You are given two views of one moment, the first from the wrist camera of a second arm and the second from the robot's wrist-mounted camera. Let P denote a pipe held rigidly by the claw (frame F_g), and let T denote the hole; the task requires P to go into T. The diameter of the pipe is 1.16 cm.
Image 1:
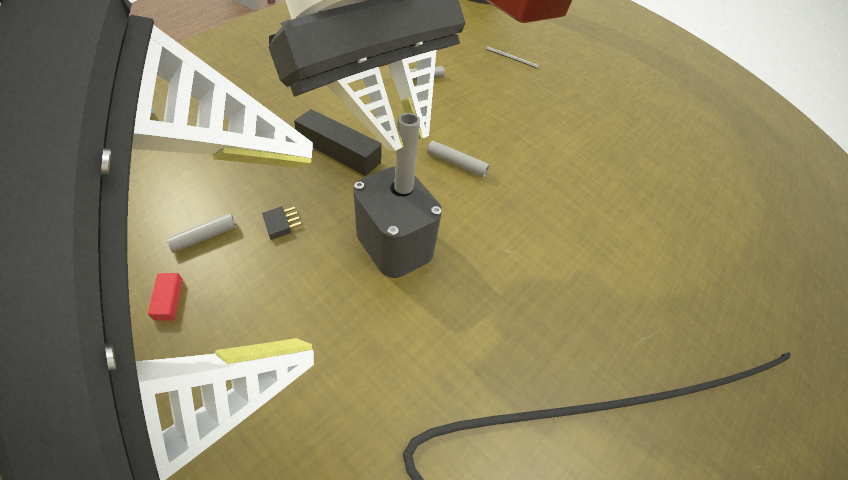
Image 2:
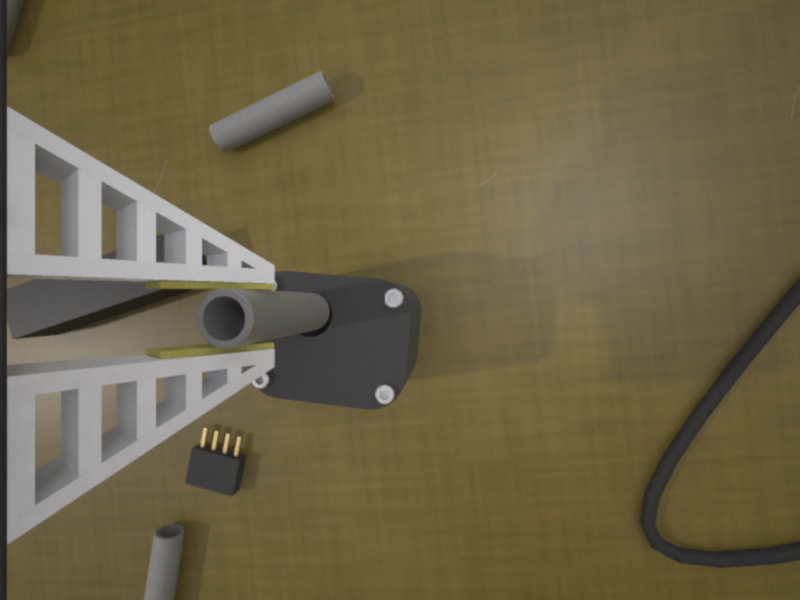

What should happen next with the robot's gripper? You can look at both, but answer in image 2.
It's lined up and straight, so slide it straight in.
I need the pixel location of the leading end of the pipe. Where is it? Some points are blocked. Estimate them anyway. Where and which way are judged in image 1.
(403, 186)
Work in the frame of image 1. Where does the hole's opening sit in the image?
(401, 188)
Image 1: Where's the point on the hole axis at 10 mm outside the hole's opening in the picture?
(402, 176)
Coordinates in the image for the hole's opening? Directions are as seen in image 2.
(310, 314)
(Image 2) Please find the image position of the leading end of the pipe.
(311, 311)
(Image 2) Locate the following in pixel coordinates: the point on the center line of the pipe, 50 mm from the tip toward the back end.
(225, 318)
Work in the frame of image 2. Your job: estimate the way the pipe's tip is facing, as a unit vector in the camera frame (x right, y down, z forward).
[0.12, 0.00, 0.99]
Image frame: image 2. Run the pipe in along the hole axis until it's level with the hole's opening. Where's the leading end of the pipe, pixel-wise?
(312, 311)
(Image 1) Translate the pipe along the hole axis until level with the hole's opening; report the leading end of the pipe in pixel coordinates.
(403, 188)
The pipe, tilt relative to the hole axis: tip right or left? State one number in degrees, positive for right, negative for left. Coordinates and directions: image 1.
0
